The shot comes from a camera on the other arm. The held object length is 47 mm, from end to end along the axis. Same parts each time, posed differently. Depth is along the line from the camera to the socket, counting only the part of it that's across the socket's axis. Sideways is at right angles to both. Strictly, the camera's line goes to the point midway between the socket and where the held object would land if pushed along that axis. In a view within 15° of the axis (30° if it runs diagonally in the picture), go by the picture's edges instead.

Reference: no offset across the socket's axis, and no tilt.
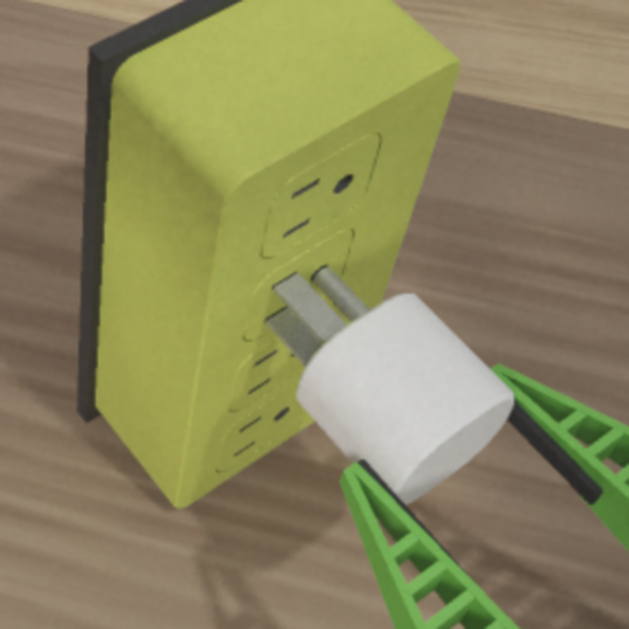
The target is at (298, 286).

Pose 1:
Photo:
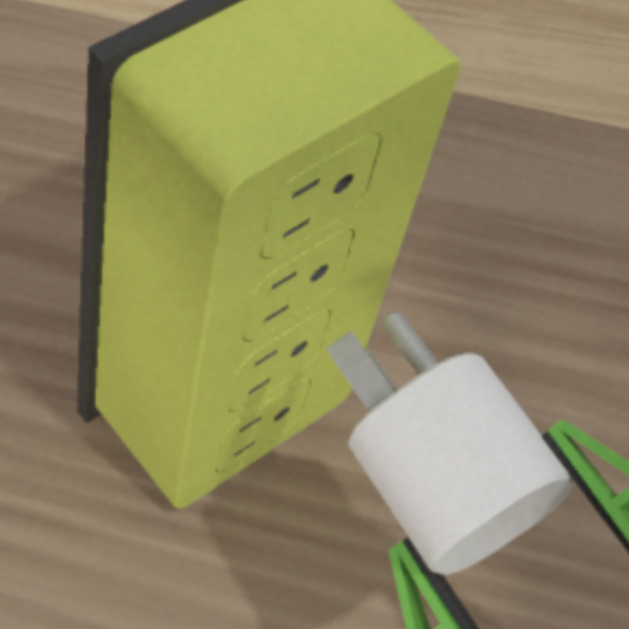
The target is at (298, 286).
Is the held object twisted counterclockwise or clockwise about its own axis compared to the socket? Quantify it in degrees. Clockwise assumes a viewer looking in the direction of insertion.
counterclockwise, 30 degrees
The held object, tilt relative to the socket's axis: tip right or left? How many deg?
right, 8 degrees
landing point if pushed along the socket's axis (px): (313, 276)

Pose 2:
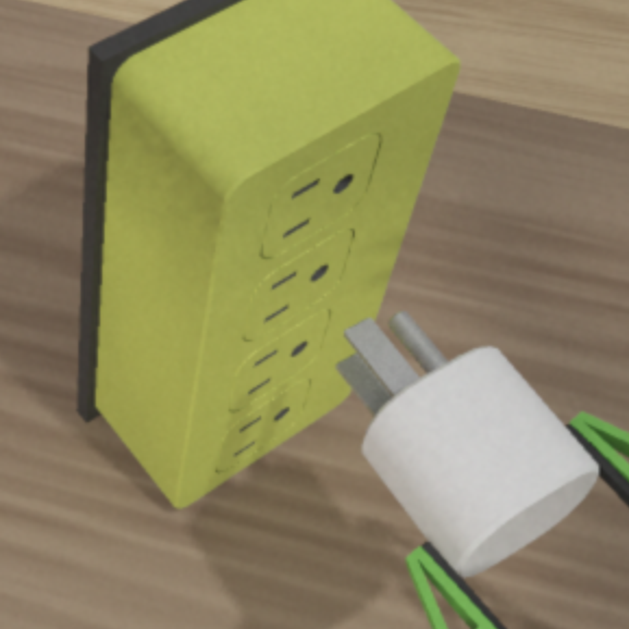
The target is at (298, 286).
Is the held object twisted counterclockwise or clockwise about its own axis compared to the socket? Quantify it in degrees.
counterclockwise, 3 degrees
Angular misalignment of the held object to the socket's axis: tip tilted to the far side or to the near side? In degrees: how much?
far side, 3 degrees
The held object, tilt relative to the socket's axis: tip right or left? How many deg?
right, 4 degrees
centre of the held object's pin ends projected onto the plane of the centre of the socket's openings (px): (303, 257)

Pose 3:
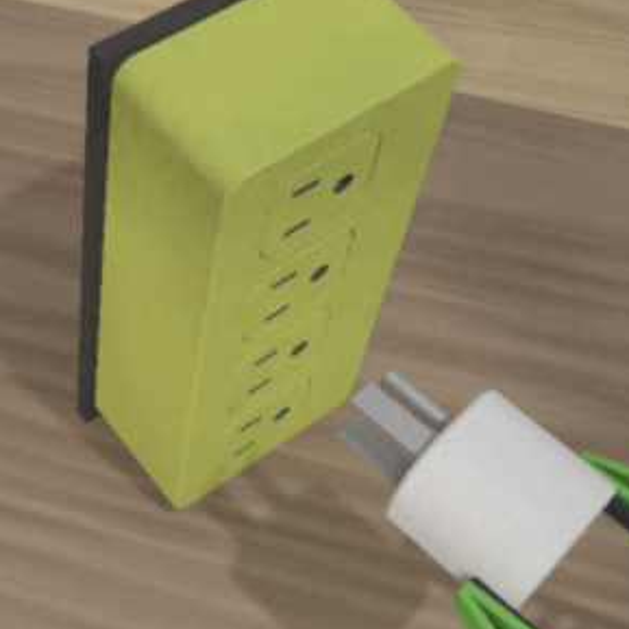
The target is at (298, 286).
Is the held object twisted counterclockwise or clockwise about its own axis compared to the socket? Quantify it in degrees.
clockwise, 2 degrees
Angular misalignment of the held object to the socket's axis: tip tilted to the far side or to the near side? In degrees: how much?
near side, 5 degrees
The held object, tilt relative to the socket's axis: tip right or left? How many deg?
left, 8 degrees
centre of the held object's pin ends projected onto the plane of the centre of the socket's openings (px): (280, 297)

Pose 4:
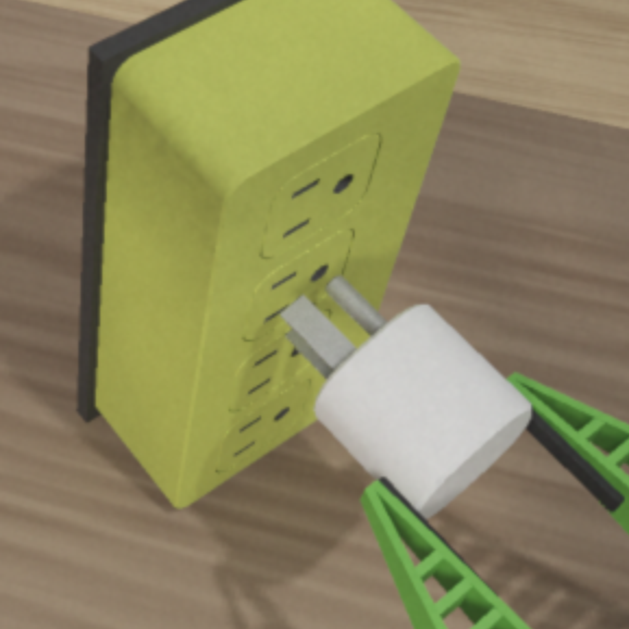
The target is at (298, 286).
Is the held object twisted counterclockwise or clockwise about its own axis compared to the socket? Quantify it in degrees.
counterclockwise, 17 degrees
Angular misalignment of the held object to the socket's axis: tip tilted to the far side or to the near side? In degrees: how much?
near side, 2 degrees
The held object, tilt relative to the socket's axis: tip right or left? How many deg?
left, 1 degree
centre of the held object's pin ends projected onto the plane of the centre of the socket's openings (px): (298, 286)

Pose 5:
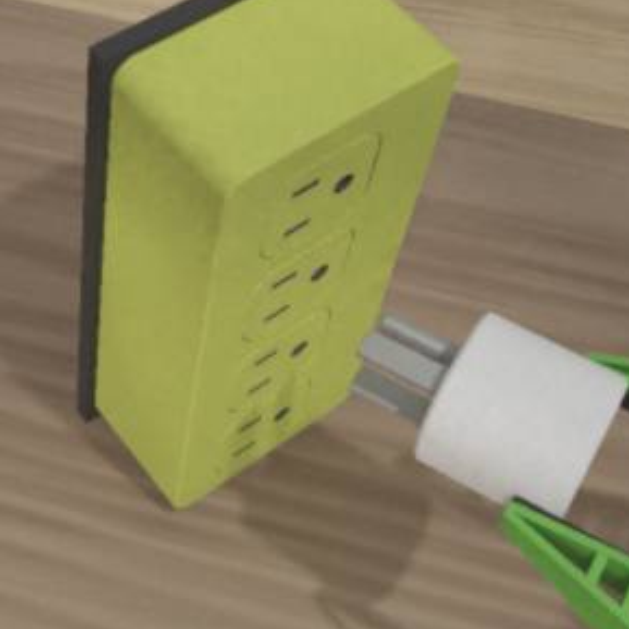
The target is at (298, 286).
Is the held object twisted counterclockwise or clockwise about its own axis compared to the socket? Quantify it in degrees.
0 degrees
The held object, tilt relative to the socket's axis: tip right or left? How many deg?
left, 20 degrees
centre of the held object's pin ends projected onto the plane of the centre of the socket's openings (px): (303, 272)

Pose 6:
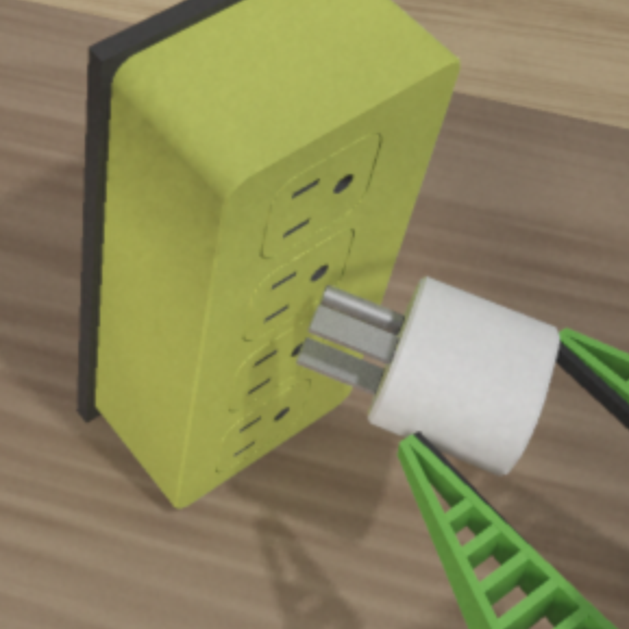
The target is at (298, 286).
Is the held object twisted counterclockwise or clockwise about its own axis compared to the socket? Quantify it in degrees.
clockwise, 1 degree
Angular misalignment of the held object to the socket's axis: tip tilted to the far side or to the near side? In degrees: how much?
near side, 19 degrees
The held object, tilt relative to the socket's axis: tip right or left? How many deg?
left, 25 degrees
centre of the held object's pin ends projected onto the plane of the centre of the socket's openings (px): (292, 292)

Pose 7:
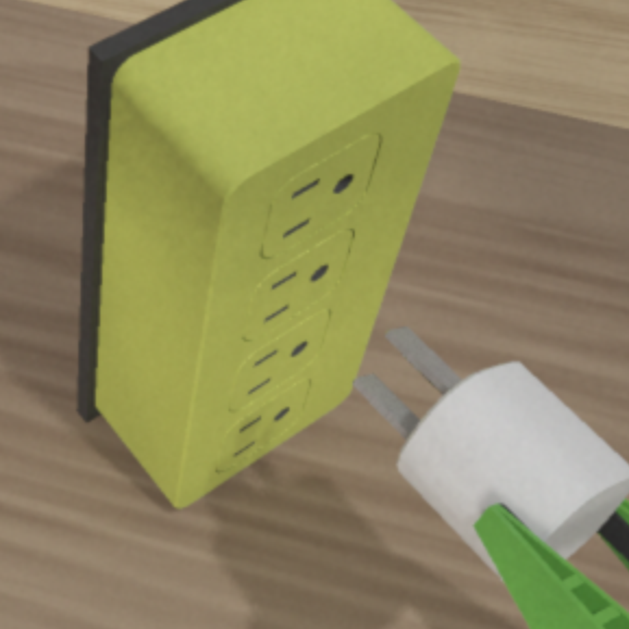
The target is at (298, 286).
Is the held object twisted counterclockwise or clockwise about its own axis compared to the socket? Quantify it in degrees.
clockwise, 30 degrees
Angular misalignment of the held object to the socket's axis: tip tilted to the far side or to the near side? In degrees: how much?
far side, 2 degrees
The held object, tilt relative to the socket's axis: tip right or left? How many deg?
left, 2 degrees
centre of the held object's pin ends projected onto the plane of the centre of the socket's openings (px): (303, 256)
